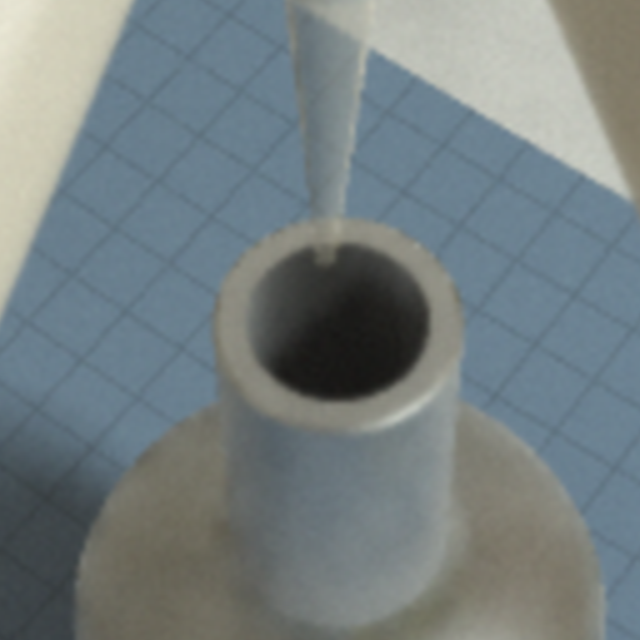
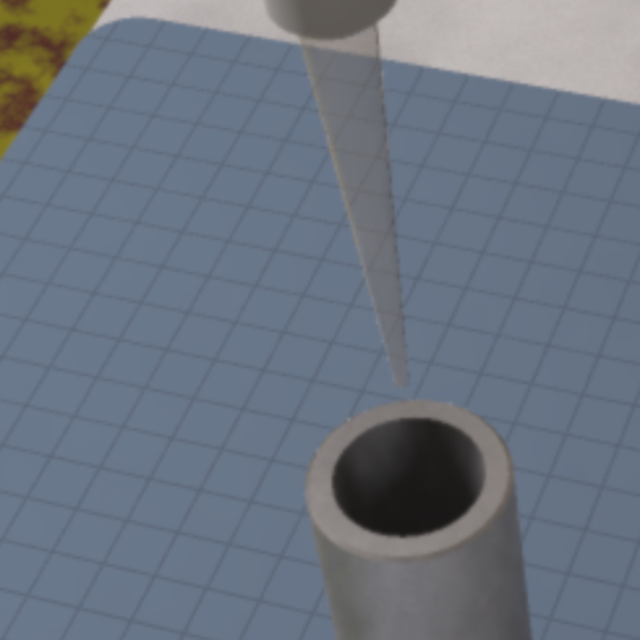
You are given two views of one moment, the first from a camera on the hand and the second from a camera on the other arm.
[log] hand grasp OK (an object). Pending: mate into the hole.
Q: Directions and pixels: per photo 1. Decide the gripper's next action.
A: It's lined up and straight, so guide it straight in.
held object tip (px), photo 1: (325, 257)
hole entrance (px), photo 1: (338, 321)
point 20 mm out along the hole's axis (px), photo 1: (337, 187)
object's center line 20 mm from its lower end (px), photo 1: (328, 115)
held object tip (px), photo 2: (402, 383)
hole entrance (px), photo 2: (408, 476)
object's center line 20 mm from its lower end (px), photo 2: (370, 208)
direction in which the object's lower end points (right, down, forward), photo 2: [0.07, 0.67, 0.74]
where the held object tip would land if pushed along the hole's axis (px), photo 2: (415, 468)
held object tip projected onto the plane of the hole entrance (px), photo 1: (326, 328)
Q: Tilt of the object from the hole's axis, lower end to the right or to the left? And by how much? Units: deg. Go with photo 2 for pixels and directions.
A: 1° right
